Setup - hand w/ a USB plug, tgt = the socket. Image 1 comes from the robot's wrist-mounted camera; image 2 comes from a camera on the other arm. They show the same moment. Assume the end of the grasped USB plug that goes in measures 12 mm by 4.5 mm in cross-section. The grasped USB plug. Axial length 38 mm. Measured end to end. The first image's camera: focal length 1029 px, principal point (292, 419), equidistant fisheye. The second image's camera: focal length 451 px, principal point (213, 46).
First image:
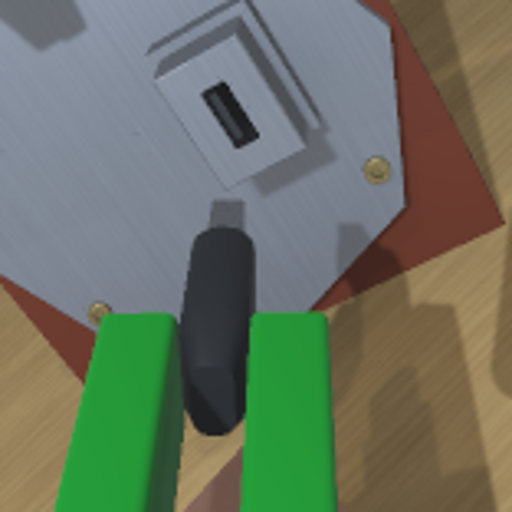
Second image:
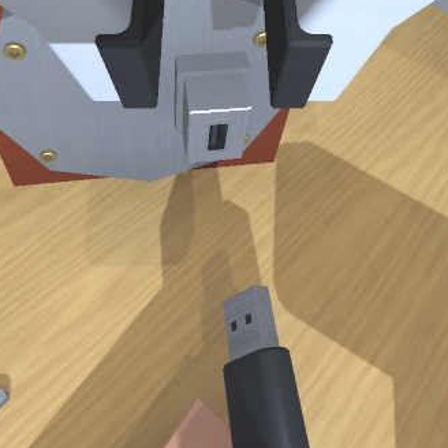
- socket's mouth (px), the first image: (230, 115)
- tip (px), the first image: (229, 236)
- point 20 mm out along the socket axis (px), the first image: (224, 160)
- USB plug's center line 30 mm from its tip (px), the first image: (216, 360)
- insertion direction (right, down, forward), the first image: [0.00, -0.61, 0.79]
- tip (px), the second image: (244, 294)
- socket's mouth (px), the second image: (217, 137)
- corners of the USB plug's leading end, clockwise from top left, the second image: (221, 302), (252, 284), (268, 286), (237, 303)
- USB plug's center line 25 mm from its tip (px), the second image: (268, 438)
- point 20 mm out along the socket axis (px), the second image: (229, 202)
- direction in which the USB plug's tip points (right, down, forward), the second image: [-0.13, -0.71, 0.69]
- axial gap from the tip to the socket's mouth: 40.6 mm
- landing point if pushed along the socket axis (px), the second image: (217, 144)
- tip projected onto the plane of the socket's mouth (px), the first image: (241, 129)
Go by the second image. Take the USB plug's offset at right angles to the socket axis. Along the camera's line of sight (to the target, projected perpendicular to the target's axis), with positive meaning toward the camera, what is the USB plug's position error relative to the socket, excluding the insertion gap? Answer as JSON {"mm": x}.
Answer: {"mm": -3.3}
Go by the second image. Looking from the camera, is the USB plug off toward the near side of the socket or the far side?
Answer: Far side
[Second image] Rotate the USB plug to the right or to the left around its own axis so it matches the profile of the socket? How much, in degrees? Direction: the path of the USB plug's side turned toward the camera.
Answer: left, 30°
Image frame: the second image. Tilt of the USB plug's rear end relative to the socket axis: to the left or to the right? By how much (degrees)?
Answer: left, 1°
